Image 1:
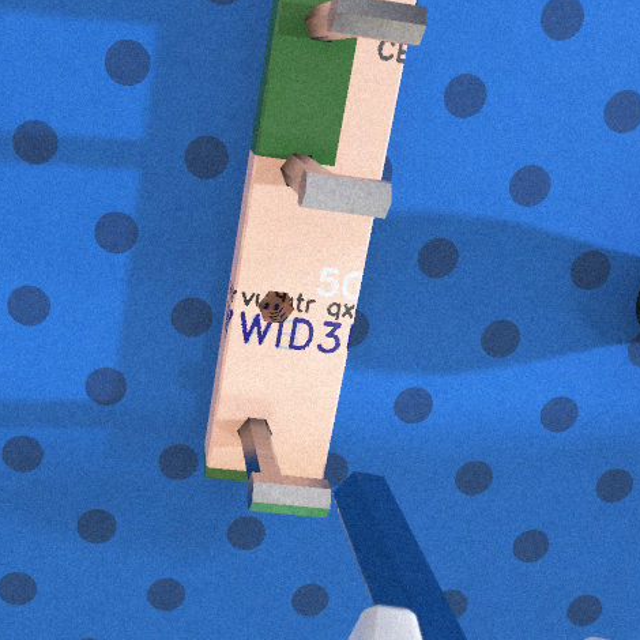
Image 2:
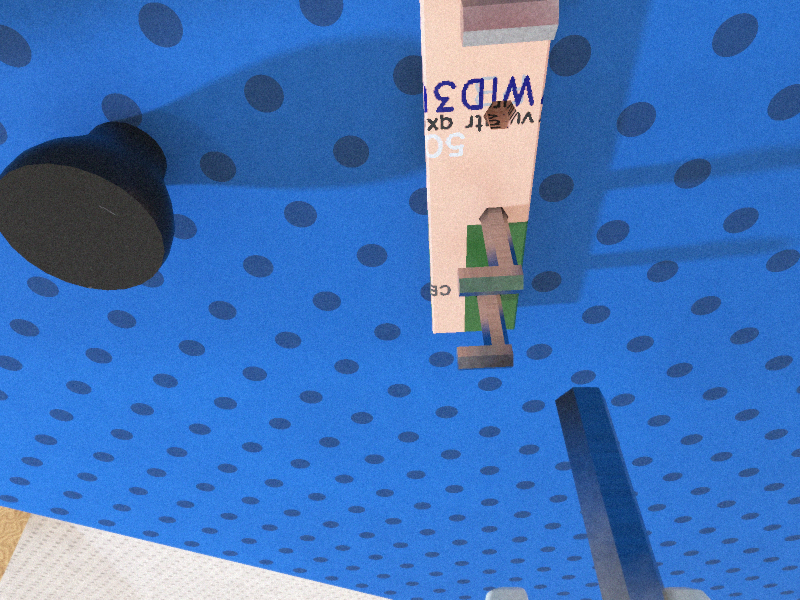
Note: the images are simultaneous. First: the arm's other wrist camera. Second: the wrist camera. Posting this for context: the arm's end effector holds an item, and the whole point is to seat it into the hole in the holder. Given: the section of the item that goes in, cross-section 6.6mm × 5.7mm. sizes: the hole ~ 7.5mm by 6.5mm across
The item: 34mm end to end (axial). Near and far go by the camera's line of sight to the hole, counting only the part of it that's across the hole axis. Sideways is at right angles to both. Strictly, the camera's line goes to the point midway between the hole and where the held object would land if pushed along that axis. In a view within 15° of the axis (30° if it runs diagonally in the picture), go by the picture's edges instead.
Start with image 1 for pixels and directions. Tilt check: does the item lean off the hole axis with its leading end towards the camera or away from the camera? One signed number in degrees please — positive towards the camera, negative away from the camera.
0.0
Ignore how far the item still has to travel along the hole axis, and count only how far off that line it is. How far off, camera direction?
2 mm too close to the camera.
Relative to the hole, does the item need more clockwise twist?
No.
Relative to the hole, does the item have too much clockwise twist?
Yes.
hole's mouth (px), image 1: (276, 307)
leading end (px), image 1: (360, 495)
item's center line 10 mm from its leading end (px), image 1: (386, 554)
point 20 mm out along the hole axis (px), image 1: (291, 343)
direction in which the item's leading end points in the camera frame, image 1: [-0.07, -0.23, 0.97]
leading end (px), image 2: (579, 397)
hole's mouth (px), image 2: (500, 115)
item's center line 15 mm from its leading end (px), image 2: (610, 510)
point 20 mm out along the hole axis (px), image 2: (514, 166)
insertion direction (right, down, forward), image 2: [0.00, -0.73, 0.69]
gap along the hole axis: 71 mm
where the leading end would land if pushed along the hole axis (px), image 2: (504, 125)
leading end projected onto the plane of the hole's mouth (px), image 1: (273, 295)
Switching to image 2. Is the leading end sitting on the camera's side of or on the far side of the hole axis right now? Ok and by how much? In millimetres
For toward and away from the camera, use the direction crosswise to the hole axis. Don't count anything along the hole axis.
3 mm to the far side
